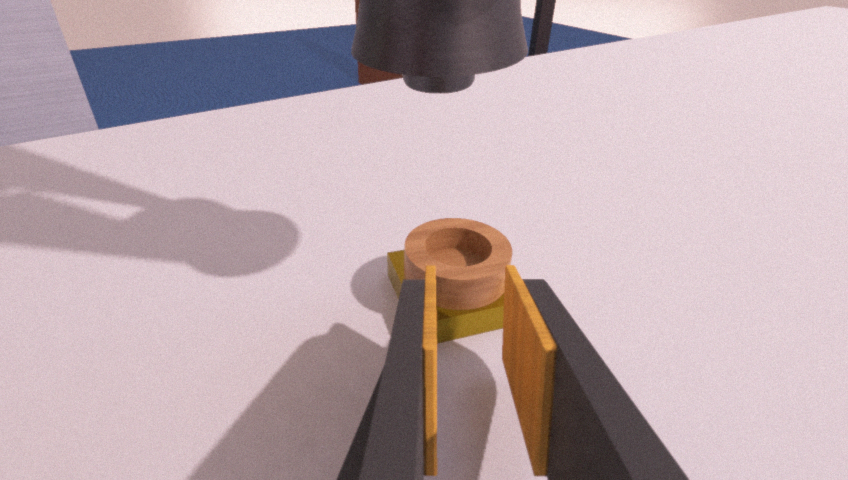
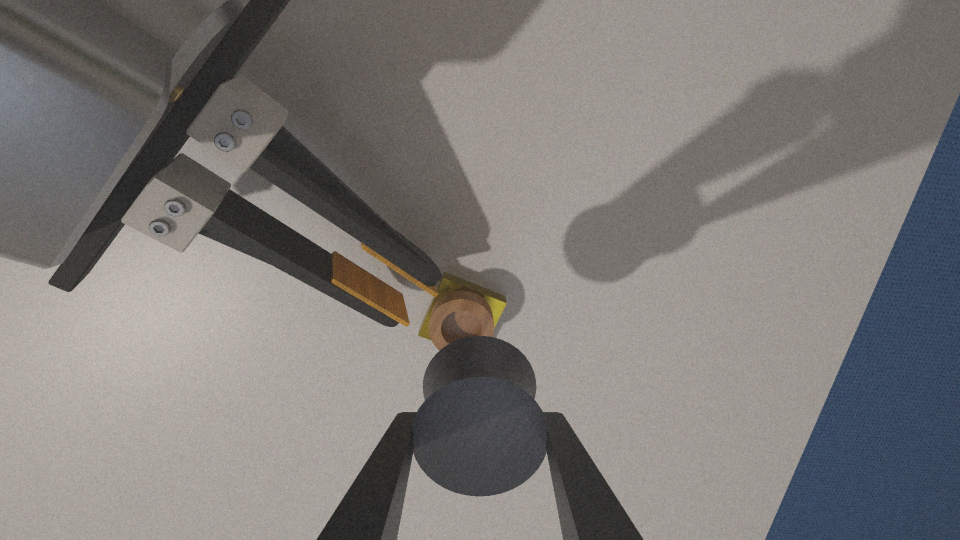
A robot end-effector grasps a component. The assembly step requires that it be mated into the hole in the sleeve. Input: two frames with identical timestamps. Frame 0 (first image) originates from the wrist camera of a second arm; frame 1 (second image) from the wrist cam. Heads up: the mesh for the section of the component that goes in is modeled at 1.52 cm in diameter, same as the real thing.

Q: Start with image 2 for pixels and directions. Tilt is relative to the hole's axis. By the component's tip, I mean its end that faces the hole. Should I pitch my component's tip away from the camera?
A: No.
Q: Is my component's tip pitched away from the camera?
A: Yes.
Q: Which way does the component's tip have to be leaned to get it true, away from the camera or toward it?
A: Toward
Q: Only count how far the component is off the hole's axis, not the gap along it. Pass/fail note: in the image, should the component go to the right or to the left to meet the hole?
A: To the left
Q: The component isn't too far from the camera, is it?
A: No, it isn't.
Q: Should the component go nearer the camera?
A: No
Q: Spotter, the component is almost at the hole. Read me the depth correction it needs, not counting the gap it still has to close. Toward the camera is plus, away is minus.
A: -3.2 mm
